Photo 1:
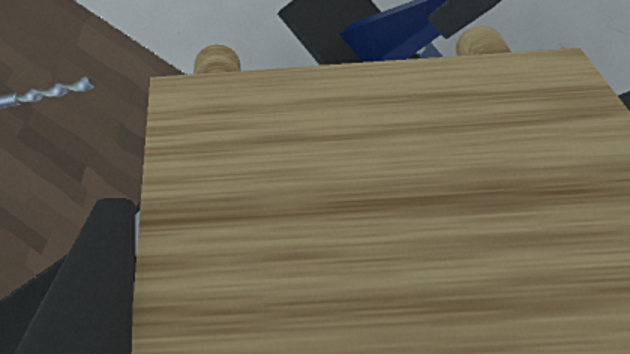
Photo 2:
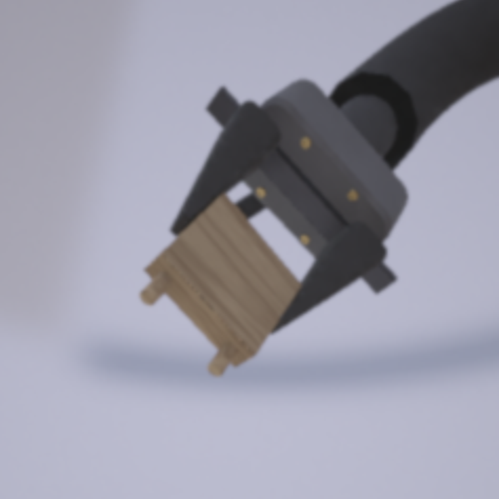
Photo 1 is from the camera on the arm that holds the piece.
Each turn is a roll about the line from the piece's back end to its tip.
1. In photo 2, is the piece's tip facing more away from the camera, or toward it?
Toward
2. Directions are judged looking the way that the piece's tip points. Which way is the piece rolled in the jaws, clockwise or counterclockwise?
Counterclockwise
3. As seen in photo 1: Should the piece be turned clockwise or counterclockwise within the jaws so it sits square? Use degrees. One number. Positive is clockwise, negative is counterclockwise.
5
